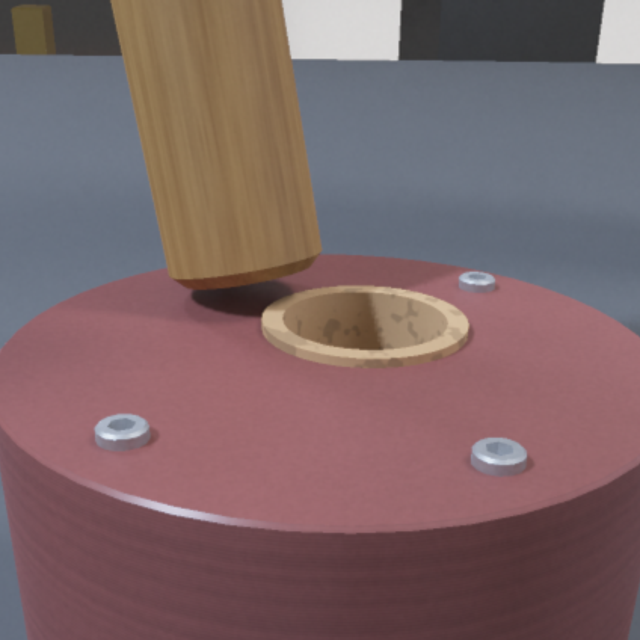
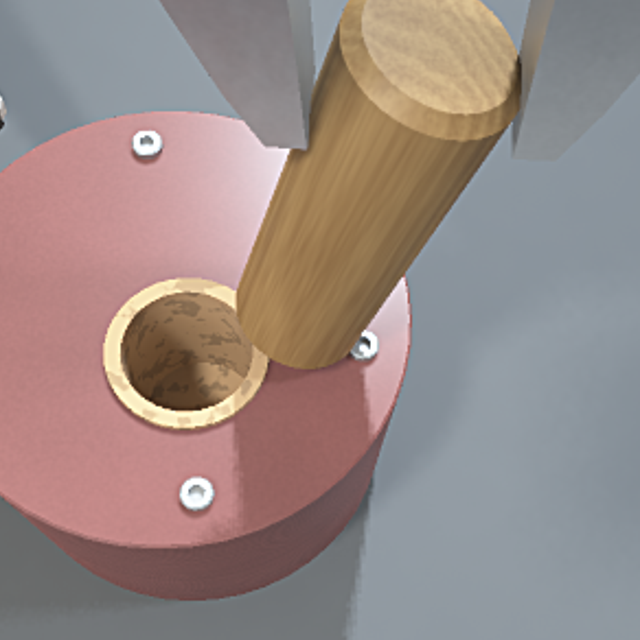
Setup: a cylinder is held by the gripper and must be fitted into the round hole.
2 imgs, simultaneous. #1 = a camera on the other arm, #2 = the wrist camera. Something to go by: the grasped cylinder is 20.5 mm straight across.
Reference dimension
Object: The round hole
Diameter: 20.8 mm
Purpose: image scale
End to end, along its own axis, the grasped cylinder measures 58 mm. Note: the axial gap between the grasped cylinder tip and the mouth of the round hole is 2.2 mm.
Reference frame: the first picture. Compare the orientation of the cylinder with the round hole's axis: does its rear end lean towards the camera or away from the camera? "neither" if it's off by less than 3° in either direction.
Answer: Away
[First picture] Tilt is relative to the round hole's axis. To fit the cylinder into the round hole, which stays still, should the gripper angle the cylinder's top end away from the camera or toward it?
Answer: Angle the top end 9.7 degrees toward the camera.
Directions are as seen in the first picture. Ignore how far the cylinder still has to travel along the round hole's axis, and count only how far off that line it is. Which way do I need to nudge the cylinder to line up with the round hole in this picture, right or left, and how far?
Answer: Right, 15.1 mm
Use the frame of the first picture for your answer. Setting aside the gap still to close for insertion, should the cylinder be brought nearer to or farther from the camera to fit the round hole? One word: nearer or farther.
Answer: nearer
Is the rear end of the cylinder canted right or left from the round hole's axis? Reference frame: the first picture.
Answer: Left
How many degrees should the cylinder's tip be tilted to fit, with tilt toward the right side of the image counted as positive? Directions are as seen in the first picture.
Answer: -10.0°
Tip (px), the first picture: (248, 275)
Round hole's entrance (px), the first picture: (365, 318)
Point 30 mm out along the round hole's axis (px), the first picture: (375, 62)
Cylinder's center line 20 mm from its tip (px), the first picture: (219, 118)
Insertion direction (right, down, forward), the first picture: [-0.02, 0.89, 0.46]
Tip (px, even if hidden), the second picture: (297, 314)
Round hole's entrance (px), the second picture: (187, 350)
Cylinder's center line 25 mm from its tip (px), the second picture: (344, 226)
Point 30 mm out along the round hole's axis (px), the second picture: (162, 249)
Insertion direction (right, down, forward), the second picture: [-0.07, 0.30, 0.95]
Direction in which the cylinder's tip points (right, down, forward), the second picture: [-0.30, 0.32, 0.90]
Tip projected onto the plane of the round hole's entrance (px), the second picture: (296, 320)
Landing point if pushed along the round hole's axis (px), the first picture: (248, 291)
